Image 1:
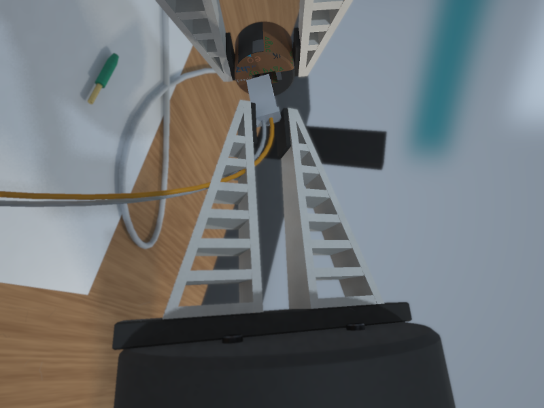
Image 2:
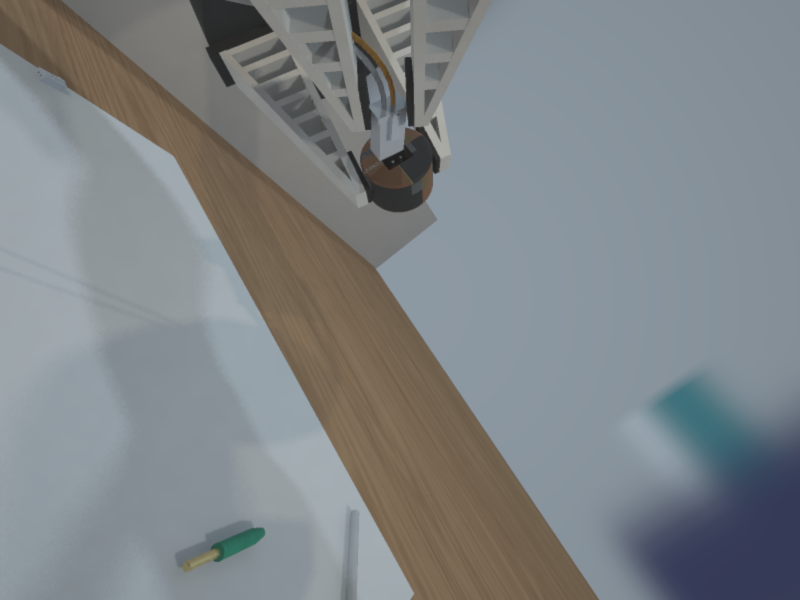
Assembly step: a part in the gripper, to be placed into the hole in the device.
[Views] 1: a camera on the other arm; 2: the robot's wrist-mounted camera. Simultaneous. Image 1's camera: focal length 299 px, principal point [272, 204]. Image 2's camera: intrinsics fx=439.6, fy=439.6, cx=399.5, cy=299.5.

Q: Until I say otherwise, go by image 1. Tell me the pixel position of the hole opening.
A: [264, 78]

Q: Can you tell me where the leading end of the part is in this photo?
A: [258, 81]

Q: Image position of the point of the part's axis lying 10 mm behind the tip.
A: [263, 101]

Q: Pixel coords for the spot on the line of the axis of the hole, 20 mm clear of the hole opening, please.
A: [266, 120]

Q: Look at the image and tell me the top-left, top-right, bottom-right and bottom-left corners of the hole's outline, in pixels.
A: [251, 75], [275, 71], [278, 82], [255, 86]

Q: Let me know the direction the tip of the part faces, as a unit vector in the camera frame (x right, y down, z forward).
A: [-0.18, -0.92, 0.35]

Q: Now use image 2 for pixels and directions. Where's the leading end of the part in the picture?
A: [387, 150]

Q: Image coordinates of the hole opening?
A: [396, 156]

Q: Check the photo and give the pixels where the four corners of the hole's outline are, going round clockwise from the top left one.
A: [379, 157], [403, 142], [413, 155], [389, 170]

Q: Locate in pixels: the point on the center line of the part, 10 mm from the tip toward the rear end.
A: [387, 127]

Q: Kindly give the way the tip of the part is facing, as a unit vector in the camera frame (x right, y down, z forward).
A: [-0.05, 0.38, 0.93]

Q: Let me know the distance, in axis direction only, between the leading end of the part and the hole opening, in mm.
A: 2.8 mm

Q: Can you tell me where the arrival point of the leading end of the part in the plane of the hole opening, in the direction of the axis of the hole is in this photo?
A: [387, 155]

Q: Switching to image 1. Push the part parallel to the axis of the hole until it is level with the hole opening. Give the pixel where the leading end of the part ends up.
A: [258, 75]

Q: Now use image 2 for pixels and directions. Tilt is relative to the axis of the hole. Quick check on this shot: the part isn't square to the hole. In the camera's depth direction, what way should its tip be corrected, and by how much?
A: Away from the camera, 3°

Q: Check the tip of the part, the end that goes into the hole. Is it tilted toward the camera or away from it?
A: Toward the camera

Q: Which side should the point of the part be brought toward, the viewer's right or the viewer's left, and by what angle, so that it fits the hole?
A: The viewer's right, 8°

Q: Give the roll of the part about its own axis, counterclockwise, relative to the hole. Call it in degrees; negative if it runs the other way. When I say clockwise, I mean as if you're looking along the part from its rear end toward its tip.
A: 0

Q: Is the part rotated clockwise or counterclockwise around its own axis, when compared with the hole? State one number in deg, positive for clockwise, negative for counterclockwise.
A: 0

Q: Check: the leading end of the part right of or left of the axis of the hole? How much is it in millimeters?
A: left, 2.7 mm

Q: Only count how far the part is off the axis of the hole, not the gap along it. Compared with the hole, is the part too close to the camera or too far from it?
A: Too far

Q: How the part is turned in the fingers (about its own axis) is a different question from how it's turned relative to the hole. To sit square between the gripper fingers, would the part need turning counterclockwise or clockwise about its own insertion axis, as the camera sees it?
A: Clockwise
